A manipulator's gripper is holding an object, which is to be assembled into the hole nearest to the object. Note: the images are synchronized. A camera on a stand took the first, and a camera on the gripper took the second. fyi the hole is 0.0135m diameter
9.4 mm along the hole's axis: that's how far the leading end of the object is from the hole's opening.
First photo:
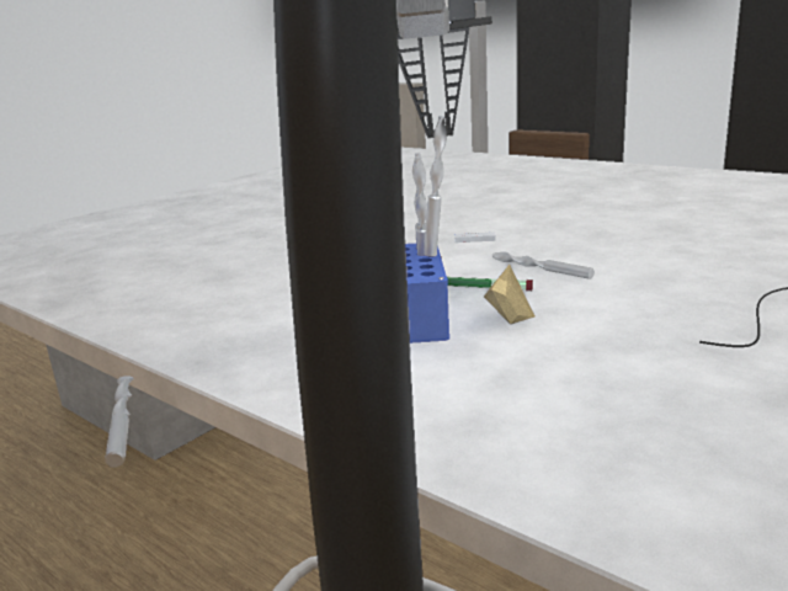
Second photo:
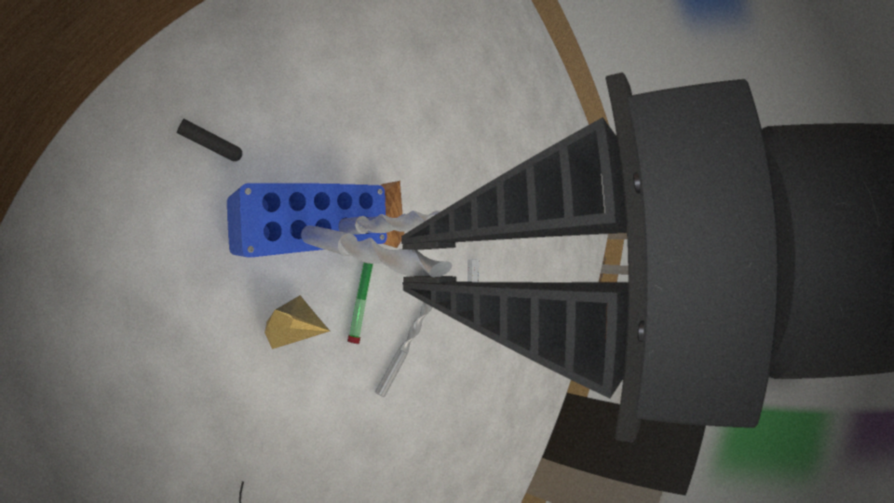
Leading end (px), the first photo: (430, 255)
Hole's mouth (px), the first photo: (426, 266)
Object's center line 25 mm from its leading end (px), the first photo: (432, 229)
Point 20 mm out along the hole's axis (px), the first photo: (425, 245)
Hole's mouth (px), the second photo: (298, 229)
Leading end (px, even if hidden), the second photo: (308, 234)
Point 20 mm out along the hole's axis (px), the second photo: (309, 228)
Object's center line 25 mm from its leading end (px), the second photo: (324, 238)
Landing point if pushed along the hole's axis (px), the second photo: (303, 234)
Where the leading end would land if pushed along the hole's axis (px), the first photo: (430, 265)
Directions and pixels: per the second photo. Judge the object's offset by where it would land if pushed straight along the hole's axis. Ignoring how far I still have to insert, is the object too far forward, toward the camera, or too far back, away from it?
It's too far back.
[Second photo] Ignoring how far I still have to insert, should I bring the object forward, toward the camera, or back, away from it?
I should bring it forward.
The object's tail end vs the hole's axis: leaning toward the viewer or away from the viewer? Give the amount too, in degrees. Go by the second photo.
1° toward
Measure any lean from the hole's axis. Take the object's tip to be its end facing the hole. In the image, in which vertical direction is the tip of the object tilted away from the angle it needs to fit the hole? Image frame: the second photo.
Up
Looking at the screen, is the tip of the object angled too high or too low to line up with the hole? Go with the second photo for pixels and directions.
Too high
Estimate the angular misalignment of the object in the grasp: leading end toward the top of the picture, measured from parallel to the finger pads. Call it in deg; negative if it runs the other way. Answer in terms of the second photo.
11
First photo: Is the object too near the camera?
No
